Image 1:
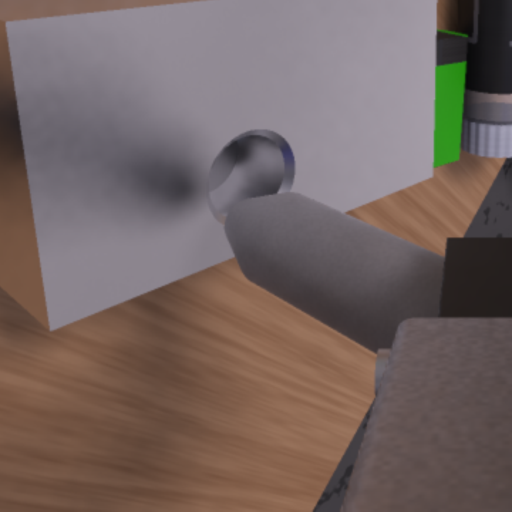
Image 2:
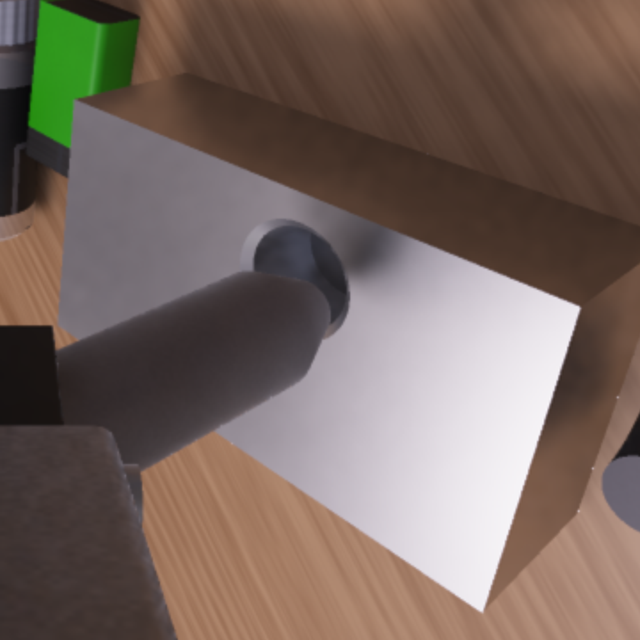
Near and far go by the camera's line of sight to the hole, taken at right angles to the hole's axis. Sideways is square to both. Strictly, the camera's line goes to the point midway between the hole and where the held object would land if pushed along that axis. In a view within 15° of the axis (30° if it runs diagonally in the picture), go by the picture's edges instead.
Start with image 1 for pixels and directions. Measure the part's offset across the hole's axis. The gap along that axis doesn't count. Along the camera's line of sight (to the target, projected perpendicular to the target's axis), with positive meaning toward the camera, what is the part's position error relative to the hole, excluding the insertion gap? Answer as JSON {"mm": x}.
{"mm": 5.7}
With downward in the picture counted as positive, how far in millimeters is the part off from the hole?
+8.7 mm
